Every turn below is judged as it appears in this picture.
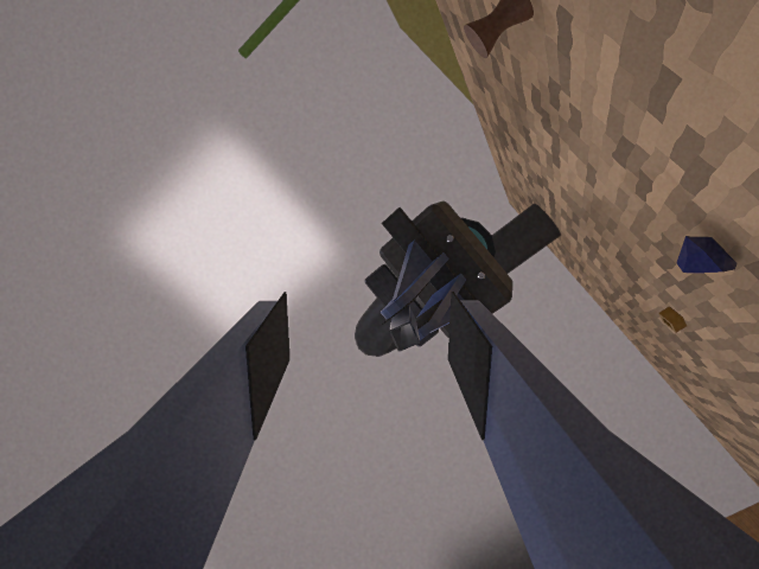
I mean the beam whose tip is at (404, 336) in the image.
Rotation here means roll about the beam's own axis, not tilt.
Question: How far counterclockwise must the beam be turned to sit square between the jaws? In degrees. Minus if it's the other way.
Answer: 15

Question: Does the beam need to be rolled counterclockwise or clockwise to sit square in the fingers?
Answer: counterclockwise
